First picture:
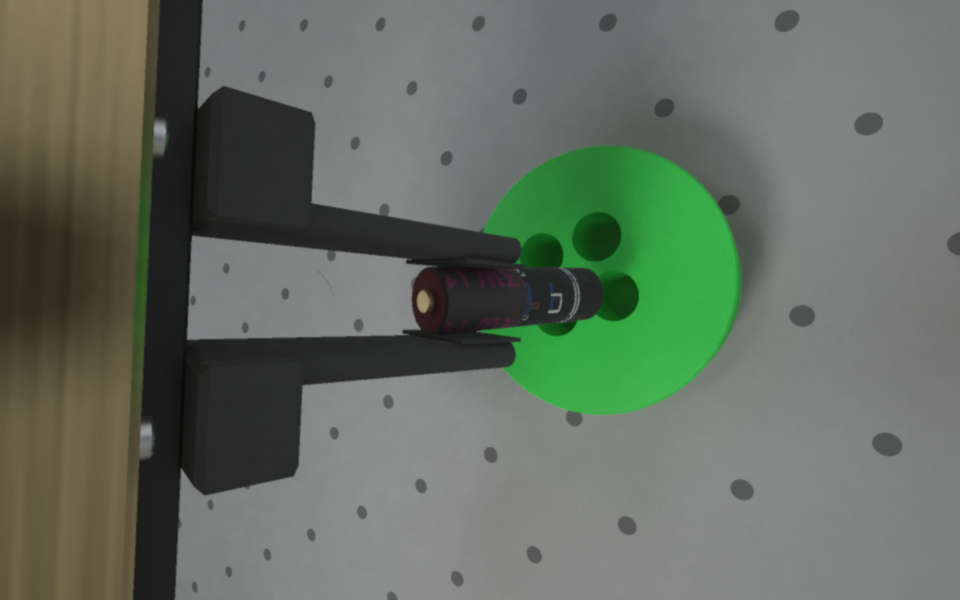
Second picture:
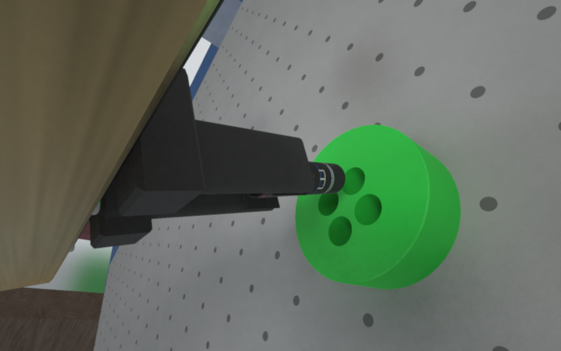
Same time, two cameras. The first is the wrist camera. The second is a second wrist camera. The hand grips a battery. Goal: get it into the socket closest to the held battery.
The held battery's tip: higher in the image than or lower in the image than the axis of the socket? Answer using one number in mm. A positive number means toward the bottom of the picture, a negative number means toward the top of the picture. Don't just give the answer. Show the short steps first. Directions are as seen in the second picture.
Leading end at [332, 178], socket at [352, 180]
Gap along the axis ≈ 15.9 mm
Pushed straight in, it lands at [353, 187]
Its miss has a component of 5.9 px toward the bottom of the picture
Scale that way ≈ 1.95 px/mm
Offset = 5.9 / 1.95 = 3.0 mm
Final answer: 3.0

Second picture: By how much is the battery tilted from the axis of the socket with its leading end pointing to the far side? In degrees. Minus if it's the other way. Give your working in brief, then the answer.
Leading end at [332, 178]
10 mm back along its center line: [320, 178]
If it were straight, that would be at [317, 171]
The difference has a component of 4.1 px to the near side
At about 1.43 px/mm, that's 4.1 / 1.43 = 2.9 mm
Its tail end leans asin(2.9 / 10) = 17° that way, so its leading end points to the far side
Final answer: 17

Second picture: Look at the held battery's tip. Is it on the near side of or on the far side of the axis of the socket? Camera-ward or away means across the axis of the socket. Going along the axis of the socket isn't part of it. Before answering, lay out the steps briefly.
The second picture: leading end at [332, 178], socket at [352, 180]
The first picture: leading end at [582, 293], socket at [612, 295]
Let g be the gap along the axis, d the offset away from the second picture's camera, and s the offset downward in the second picture
s ≈ 3.0 mm
In the second picture it looks 8.9 mm out along the axis: 0.68 g + 0.73 d - 0.01 s = 8.9
In the first picture it looks 7.9 mm out along the axis: 0.25 g - 0.6 d + 0.76 s = 7.9
Solving: g = 16.0 mm, d = -2.7 mm
Final answer: Near side
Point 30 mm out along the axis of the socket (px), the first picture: [580, 292]
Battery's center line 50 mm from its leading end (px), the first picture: [428, 301]
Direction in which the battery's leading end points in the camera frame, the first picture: [0.78, -0.04, 0.63]
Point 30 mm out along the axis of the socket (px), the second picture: [311, 161]
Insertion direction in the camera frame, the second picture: [0.78, 0.31, 0.55]
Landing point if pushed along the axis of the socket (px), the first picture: [599, 295]
